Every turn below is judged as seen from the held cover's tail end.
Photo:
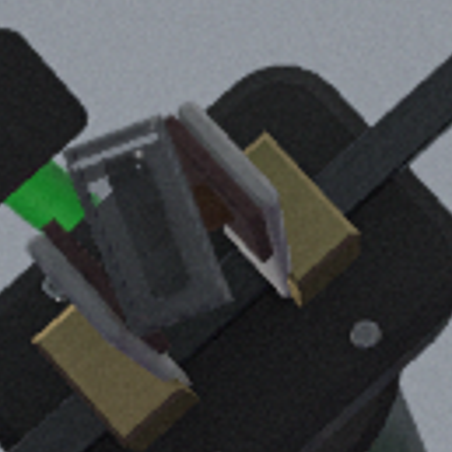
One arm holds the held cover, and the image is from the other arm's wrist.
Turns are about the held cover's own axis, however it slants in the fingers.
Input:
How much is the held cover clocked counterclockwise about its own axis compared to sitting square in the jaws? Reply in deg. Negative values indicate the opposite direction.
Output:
+21
